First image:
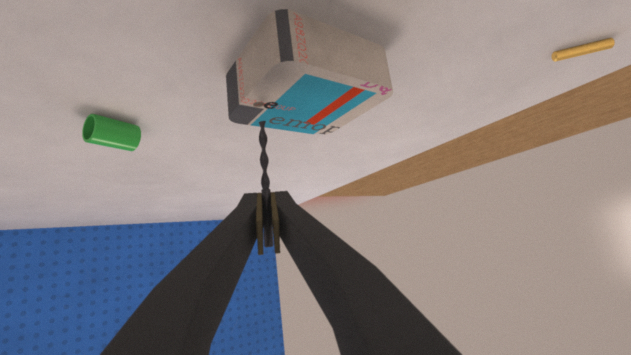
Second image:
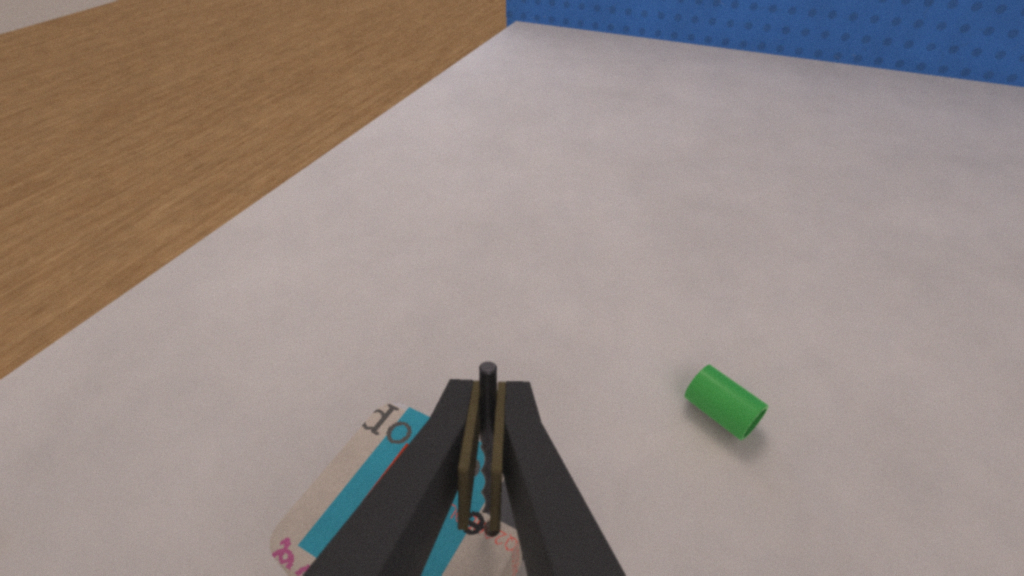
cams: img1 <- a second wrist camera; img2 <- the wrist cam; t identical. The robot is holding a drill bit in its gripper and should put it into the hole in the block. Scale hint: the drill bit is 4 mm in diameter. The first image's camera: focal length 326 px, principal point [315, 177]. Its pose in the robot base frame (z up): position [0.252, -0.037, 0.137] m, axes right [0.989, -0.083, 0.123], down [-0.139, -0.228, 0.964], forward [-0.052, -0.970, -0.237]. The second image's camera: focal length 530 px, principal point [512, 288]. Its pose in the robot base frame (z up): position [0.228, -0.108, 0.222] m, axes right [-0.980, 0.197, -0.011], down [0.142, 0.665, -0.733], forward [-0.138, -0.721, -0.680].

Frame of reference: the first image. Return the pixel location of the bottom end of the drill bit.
[262, 121]

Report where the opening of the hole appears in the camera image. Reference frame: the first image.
[258, 104]

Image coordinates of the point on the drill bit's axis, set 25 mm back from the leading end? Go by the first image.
[265, 174]

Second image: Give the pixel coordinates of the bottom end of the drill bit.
[488, 508]

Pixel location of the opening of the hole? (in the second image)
[492, 527]

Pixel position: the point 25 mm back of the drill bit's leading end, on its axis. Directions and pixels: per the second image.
[488, 455]

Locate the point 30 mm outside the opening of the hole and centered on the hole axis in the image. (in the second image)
[487, 477]

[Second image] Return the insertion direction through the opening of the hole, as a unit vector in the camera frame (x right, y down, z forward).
[0.01, 0.73, 0.68]

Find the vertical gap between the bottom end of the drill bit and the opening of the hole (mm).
7.6

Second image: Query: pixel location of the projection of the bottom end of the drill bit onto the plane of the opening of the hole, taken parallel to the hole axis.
[489, 520]

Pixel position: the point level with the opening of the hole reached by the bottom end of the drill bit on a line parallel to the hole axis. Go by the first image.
[260, 106]

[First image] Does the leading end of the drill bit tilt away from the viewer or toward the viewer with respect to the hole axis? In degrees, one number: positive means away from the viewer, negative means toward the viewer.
-6

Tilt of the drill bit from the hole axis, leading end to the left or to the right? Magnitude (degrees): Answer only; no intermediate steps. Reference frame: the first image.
2 degrees right

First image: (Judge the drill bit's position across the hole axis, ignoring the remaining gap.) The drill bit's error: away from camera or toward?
Away from the camera.

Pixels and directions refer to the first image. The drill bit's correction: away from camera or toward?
Toward the camera.

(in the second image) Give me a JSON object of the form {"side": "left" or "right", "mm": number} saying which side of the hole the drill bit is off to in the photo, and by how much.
{"side": "left", "mm": 0.6}
